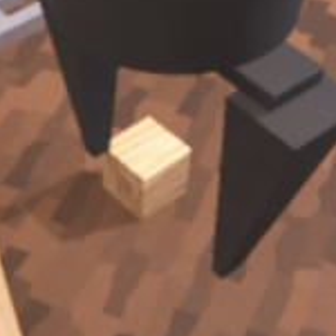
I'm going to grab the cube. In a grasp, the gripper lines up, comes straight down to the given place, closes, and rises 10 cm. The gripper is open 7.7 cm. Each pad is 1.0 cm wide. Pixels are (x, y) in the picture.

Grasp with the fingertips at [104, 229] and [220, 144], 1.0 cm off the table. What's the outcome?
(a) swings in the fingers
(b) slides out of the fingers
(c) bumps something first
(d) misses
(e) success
e
